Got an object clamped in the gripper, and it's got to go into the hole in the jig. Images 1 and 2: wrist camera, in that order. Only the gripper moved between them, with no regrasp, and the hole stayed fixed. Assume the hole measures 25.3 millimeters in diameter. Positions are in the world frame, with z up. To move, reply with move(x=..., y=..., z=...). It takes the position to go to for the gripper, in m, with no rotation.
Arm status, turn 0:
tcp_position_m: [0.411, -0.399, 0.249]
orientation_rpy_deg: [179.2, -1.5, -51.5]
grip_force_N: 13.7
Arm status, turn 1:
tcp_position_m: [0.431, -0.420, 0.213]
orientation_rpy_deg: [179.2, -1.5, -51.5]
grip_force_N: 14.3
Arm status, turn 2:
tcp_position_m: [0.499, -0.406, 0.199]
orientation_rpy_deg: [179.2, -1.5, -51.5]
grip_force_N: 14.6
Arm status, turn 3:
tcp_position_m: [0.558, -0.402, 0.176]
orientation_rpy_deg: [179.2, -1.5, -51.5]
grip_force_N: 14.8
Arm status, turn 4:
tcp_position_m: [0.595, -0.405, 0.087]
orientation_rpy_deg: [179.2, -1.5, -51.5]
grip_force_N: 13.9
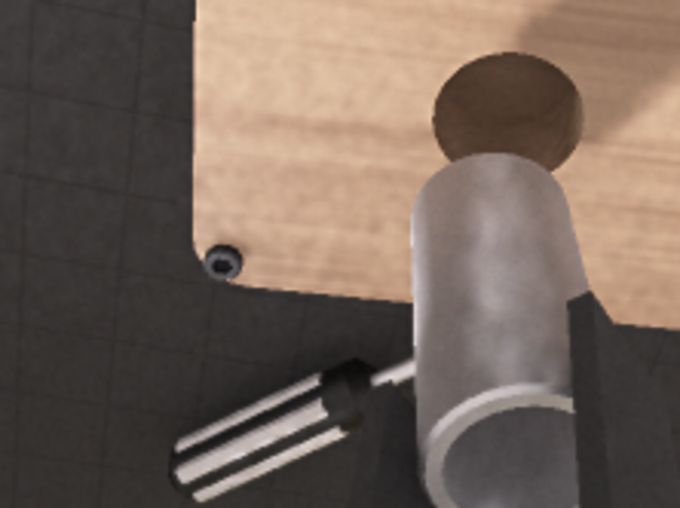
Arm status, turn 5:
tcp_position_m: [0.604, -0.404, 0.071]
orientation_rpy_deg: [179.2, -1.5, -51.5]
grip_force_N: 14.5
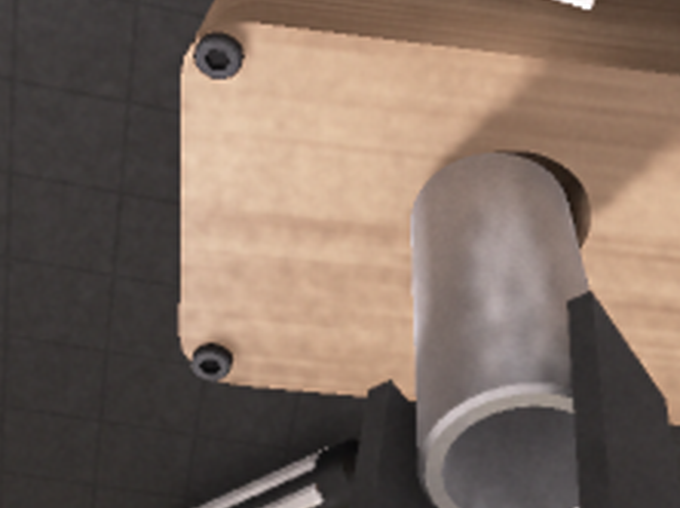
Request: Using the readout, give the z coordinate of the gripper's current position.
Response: 0.071
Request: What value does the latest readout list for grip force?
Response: 14.5 N
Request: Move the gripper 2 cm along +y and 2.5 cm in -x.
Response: move(x=0.579, y=-0.384, z=0.071)
